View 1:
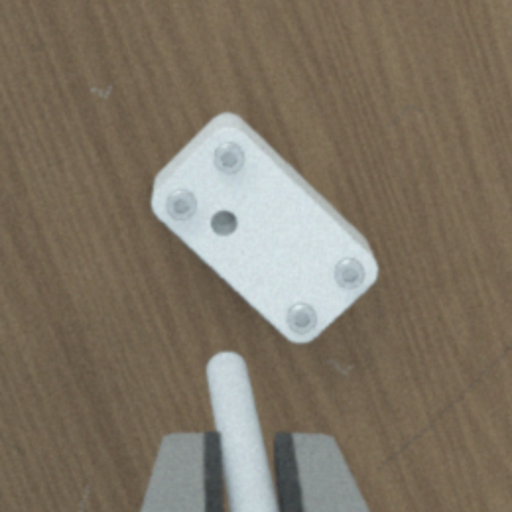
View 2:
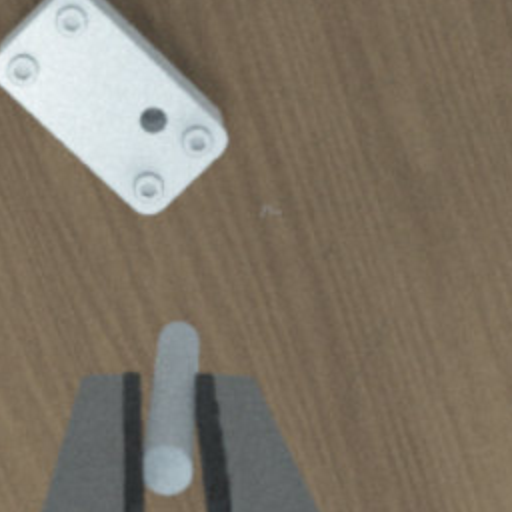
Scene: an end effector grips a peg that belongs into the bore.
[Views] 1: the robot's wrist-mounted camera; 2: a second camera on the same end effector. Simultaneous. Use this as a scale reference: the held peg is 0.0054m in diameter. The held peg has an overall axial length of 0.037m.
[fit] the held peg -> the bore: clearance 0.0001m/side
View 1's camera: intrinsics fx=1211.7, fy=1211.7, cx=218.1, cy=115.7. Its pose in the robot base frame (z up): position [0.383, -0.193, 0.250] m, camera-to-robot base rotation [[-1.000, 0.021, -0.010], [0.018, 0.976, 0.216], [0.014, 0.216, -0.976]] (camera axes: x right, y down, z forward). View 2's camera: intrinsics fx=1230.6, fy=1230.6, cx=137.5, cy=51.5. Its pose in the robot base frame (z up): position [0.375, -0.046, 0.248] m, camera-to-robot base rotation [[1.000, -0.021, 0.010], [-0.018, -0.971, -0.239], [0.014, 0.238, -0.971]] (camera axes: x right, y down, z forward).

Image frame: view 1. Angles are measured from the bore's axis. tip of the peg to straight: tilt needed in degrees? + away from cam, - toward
+6°
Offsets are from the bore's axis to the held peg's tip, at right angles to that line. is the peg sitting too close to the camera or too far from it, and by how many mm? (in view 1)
too close to the camera, 5.6 mm
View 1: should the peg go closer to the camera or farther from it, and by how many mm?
farther from the camera, 5.6 mm
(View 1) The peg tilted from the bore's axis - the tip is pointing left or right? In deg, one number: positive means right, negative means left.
-4
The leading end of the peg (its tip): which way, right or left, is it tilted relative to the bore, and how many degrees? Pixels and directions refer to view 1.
Left, 4°
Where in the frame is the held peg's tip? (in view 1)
(226, 369)
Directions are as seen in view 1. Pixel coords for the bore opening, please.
(224, 223)
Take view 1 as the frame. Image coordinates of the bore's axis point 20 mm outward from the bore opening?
(226, 255)
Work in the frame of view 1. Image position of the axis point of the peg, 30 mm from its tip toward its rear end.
(253, 507)
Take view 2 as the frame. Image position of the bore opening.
(153, 120)
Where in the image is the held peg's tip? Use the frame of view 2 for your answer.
(178, 340)
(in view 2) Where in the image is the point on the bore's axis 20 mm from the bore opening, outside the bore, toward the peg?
(156, 152)
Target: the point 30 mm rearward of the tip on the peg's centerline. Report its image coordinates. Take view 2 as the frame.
(169, 440)
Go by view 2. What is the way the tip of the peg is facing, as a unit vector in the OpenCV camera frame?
[0.07, -0.13, 0.99]
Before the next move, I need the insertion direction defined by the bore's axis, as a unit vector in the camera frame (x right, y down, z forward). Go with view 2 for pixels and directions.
[-0.01, -0.24, 0.97]
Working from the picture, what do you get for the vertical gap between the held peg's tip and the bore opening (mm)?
83.3 mm
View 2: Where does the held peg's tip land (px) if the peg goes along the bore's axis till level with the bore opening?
(159, 146)
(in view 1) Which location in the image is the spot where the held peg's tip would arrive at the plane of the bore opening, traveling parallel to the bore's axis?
(218, 197)
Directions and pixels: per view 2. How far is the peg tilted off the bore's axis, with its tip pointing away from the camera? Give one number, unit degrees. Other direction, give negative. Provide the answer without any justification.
+6
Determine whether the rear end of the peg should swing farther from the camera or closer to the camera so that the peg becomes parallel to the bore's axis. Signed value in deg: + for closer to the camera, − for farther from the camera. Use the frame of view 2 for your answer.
-6
